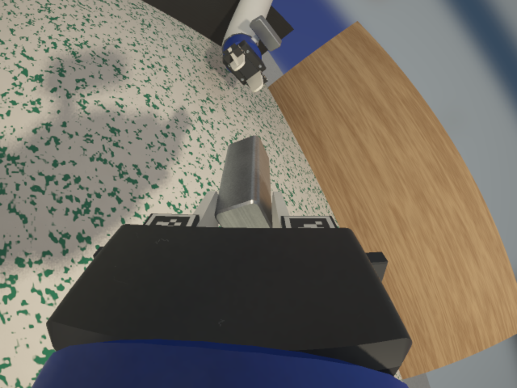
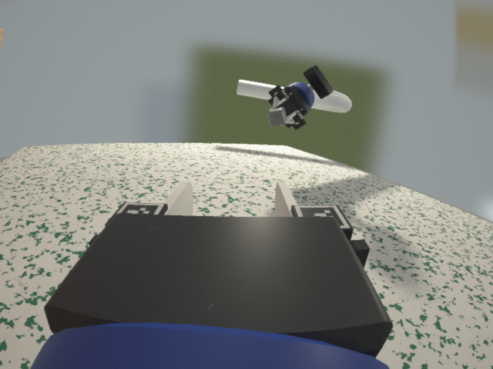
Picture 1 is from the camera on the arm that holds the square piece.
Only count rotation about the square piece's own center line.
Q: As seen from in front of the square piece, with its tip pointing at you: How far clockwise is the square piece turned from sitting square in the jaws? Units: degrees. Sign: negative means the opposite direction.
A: 23
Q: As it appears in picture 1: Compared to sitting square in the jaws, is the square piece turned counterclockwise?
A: yes
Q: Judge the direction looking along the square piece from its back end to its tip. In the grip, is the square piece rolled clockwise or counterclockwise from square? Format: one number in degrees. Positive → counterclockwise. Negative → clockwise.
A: 23
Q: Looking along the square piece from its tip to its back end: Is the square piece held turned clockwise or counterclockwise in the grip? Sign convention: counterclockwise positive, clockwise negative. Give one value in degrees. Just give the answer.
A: -23
